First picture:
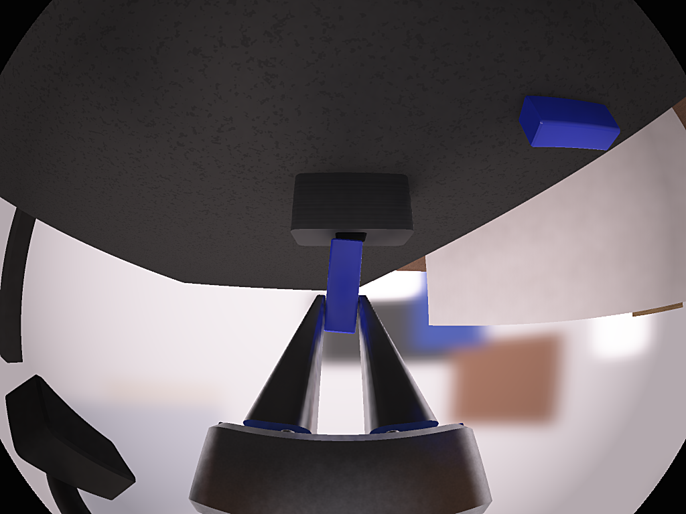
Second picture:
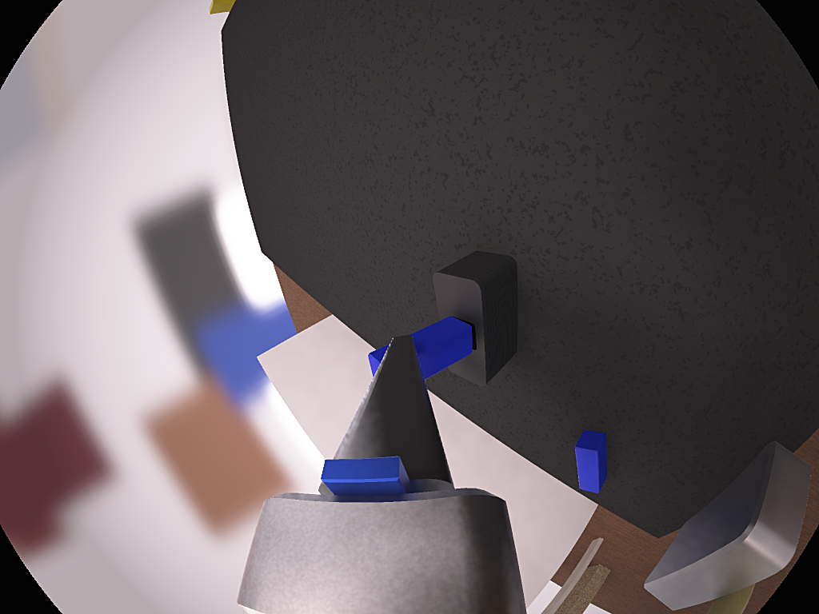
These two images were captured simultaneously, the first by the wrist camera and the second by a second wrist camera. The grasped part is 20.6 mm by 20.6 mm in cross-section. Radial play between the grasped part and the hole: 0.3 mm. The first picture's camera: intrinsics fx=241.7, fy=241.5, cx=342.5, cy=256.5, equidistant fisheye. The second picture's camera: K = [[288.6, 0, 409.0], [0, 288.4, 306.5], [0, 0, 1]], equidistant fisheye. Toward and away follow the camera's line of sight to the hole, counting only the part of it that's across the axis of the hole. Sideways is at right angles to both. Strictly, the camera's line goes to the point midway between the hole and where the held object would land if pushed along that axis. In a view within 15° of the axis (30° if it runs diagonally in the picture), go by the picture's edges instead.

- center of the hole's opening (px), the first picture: (350, 237)
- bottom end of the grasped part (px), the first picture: (346, 241)
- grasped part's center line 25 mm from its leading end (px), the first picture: (343, 278)
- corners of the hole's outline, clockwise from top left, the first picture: (335, 232), (367, 232), (364, 242), (336, 242)
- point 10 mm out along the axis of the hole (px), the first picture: (350, 251)
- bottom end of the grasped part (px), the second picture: (461, 333)
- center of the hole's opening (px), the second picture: (463, 333)
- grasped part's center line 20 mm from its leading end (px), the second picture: (437, 346)
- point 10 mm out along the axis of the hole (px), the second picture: (453, 340)
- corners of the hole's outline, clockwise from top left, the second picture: (448, 315), (474, 324), (476, 351), (452, 341)
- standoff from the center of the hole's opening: 4 mm
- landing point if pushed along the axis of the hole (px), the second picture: (465, 330)
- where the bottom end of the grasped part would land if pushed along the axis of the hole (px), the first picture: (346, 236)
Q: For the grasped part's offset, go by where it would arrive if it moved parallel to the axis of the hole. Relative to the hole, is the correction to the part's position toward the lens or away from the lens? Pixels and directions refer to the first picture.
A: Away from the lens
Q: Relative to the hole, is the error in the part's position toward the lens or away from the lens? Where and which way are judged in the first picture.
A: Toward the lens
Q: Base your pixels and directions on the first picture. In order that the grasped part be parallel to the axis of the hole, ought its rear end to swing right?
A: yes
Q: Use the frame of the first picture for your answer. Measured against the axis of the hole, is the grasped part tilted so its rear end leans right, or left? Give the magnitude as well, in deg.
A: 5 degrees left
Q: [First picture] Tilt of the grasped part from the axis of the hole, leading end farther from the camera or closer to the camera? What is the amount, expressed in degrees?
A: 7 degrees closer
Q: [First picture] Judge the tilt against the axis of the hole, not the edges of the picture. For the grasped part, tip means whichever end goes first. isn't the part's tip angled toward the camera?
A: yes
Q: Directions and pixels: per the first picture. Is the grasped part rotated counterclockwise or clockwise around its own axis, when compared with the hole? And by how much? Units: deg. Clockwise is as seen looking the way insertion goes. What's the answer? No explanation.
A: 0 degrees
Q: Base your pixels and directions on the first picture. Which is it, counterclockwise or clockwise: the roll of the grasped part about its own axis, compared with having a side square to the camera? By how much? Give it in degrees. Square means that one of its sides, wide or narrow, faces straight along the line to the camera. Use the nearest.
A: 0 degrees
